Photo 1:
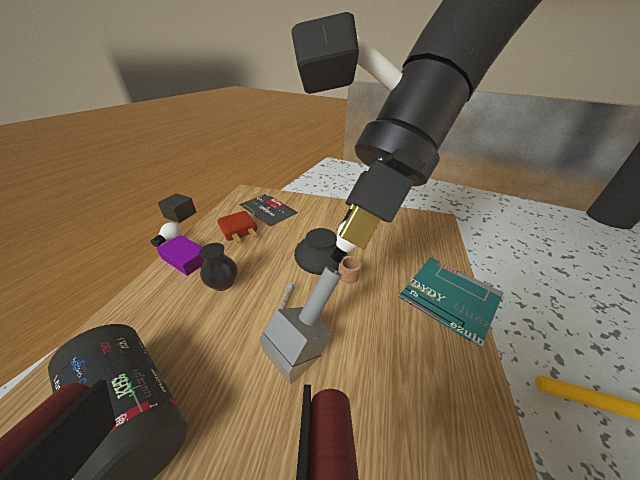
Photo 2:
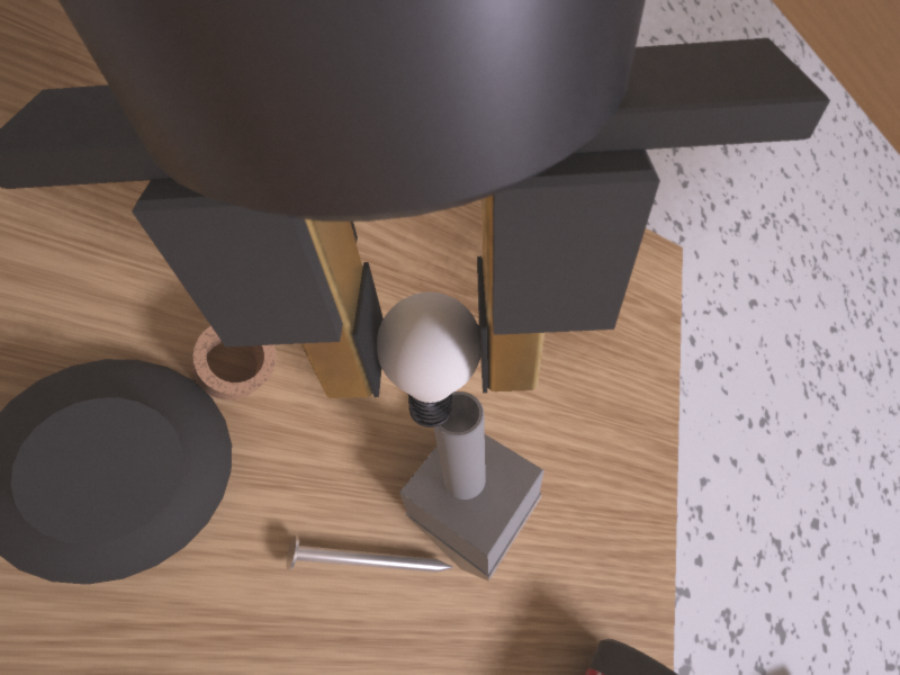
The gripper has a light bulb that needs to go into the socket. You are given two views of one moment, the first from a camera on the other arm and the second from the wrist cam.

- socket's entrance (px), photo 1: (333, 271)
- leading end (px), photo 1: (334, 259)
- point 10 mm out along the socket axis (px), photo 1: (339, 260)
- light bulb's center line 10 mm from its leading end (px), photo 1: (341, 250)
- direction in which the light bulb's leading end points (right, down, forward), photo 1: [-0.54, 0.82, 0.19]
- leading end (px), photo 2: (430, 410)
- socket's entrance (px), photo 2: (457, 412)
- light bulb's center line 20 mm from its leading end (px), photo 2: (429, 363)
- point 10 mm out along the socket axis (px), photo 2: (455, 394)
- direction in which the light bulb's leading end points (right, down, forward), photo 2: [-0.02, 0.68, 0.73]
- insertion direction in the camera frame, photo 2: [0.07, 0.62, 0.78]
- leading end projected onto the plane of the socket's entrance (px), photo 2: (432, 423)
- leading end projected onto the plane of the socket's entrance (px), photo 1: (330, 267)

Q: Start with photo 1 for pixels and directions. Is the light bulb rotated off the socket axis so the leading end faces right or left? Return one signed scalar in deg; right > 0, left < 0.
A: -5

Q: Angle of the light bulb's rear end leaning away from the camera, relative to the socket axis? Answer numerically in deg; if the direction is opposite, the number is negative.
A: -4

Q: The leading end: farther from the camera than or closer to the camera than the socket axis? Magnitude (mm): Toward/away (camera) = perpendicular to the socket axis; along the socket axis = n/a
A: 7 mm farther

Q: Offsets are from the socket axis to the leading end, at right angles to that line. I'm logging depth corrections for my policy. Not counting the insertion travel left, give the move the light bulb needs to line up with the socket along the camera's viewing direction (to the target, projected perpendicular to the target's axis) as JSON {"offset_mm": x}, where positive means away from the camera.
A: {"offset_mm": -7}

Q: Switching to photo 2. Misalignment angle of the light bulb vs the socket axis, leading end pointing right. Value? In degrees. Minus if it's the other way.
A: -5

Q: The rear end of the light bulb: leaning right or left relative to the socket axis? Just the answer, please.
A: right
